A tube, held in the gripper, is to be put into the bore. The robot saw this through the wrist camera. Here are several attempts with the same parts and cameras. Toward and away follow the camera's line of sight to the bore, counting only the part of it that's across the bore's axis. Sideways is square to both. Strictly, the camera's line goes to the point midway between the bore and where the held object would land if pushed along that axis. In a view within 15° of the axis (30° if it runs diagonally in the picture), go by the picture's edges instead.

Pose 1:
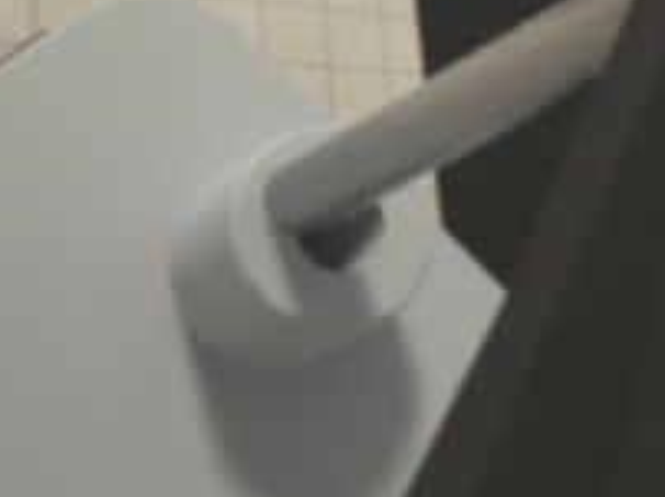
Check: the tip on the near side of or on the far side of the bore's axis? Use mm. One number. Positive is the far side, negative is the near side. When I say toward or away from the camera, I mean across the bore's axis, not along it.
-2
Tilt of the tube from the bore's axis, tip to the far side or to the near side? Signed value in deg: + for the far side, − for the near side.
-1

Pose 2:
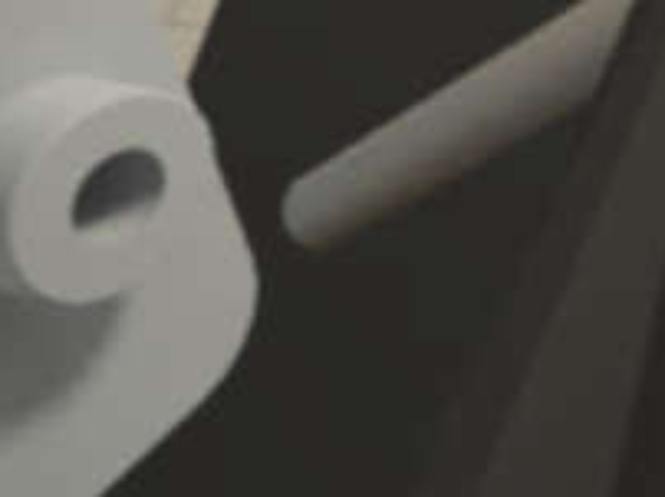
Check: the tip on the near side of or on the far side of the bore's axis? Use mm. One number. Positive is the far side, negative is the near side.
2
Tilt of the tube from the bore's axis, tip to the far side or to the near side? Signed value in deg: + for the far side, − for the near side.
22

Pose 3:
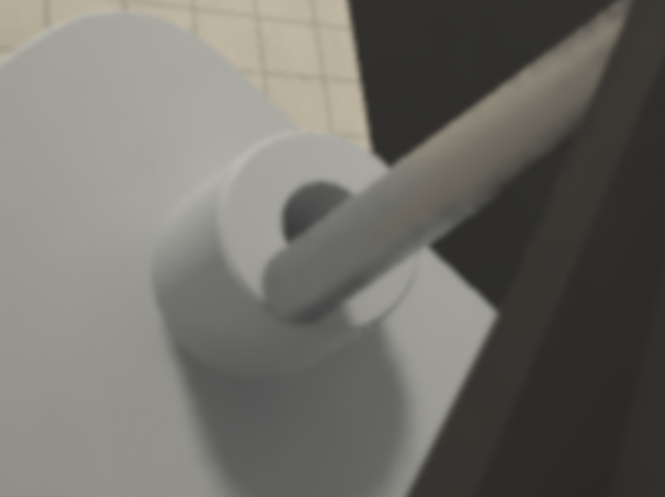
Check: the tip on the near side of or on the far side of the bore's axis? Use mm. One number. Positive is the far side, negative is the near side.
-6
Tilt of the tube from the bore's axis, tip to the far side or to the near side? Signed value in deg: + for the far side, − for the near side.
0

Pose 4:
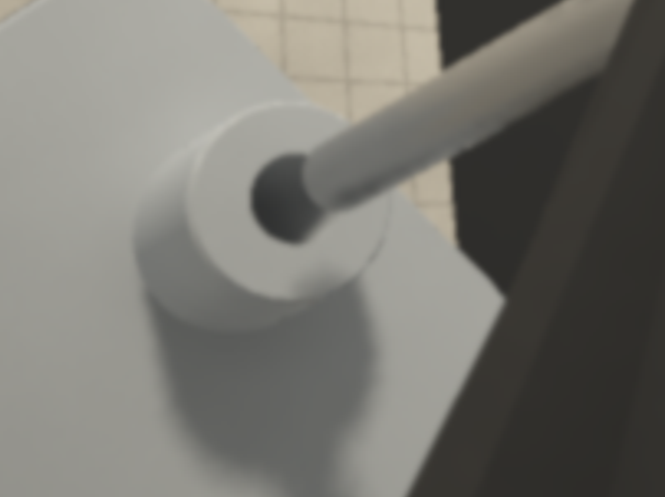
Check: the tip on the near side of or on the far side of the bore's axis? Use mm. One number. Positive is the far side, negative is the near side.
0
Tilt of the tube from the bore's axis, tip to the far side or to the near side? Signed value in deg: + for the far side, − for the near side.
0

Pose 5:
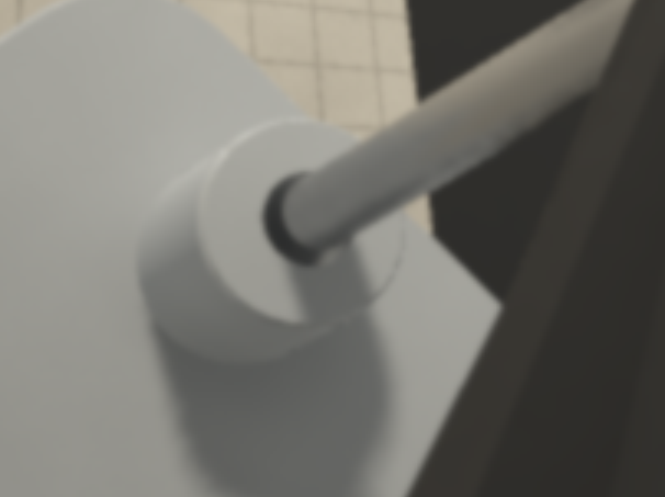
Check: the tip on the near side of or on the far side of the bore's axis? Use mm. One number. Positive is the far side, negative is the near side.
0
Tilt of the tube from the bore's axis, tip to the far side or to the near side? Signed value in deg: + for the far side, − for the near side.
0
